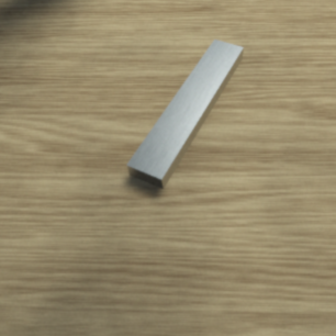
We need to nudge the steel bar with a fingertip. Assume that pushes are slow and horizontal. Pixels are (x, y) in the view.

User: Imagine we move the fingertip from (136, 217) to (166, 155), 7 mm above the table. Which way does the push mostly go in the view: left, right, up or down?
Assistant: up

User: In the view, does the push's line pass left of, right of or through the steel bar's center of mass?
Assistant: Through it

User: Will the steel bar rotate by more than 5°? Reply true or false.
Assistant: false
